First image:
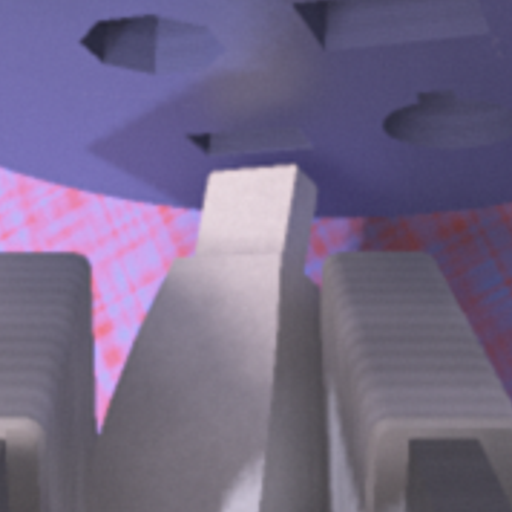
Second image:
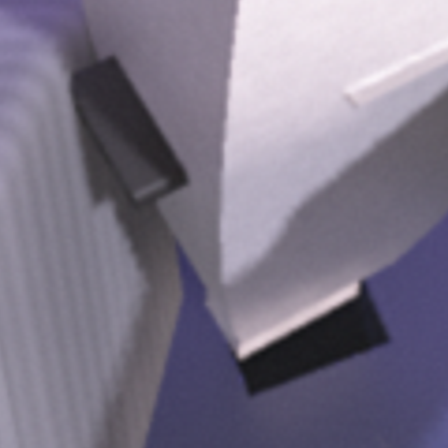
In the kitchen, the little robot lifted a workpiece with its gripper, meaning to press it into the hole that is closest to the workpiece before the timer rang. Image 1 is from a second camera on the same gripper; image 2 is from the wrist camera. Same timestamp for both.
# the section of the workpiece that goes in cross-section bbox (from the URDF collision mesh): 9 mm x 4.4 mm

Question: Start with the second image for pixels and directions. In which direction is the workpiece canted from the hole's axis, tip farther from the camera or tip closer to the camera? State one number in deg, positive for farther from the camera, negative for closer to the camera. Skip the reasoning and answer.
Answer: +7

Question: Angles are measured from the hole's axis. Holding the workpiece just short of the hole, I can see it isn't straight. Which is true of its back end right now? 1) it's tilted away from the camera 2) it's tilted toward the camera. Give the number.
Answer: 2

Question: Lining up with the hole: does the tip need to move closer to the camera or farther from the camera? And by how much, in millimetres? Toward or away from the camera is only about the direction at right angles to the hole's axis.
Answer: closer, 1.1 mm

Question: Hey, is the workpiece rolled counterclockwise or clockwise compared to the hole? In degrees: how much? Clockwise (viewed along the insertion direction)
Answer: counterclockwise, 10°

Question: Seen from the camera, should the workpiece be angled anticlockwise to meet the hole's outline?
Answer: No

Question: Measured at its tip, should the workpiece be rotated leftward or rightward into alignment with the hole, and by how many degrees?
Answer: Rightward, 6°

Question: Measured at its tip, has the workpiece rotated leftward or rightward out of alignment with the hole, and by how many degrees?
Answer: Leftward, 6°

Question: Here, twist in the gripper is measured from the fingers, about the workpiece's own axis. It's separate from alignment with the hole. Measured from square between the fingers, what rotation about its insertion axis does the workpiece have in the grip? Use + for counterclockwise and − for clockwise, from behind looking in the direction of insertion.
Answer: 30°

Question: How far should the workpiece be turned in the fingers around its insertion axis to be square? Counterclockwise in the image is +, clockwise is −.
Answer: -30°
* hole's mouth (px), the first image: (249, 141)
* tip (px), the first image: (263, 178)
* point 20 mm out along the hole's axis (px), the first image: (239, 358)
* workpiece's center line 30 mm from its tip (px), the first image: (207, 501)
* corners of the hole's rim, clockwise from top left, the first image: (186, 135), (294, 126), (312, 147), (208, 155)
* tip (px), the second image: (281, 301)
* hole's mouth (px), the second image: (306, 332)
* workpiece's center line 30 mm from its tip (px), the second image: (309, 99)
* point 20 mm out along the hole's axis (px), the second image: (285, 186)
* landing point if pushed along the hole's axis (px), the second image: (284, 321)
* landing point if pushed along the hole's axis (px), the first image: (265, 145)
